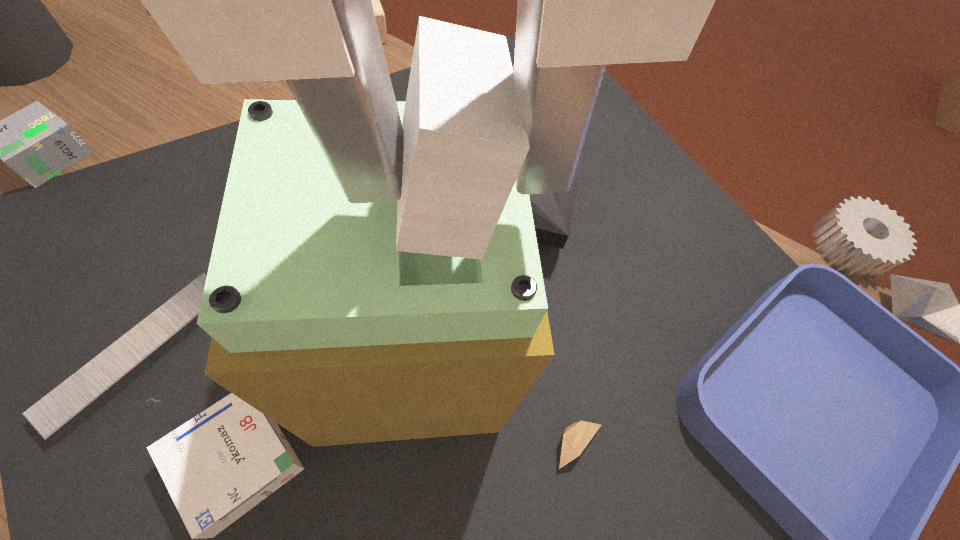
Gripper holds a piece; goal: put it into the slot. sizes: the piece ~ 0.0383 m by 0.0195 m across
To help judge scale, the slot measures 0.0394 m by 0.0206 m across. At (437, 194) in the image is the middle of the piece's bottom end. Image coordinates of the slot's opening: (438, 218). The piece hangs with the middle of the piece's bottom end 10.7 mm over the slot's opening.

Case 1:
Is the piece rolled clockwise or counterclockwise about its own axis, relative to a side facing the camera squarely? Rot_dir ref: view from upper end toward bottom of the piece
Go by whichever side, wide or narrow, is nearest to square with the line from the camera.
counterclockwise

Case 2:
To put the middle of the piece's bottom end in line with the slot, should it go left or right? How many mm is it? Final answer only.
right, 0.2 mm

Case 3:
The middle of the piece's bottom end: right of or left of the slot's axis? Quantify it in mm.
left, 0.2 mm

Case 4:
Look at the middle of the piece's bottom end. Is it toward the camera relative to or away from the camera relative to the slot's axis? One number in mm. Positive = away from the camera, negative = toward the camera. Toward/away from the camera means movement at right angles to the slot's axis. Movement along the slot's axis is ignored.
-0.3

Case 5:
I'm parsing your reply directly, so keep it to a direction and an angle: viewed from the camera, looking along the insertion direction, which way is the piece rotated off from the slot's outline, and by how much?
clockwise 2°

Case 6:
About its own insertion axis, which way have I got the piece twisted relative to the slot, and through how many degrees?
Clockwise, through 2 degrees.

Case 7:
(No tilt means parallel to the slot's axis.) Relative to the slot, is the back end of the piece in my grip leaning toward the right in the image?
Yes

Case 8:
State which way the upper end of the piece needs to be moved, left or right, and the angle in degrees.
Left, 10 degrees

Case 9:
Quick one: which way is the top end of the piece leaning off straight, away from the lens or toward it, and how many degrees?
Away from the lens, 8°

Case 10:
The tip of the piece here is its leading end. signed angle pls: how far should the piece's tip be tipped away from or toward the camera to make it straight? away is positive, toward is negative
+8°
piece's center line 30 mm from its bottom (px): (466, 87)
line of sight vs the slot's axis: 35°
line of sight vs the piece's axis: 47°
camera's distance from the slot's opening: 12.7 cm
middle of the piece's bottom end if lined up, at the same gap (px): (438, 194)
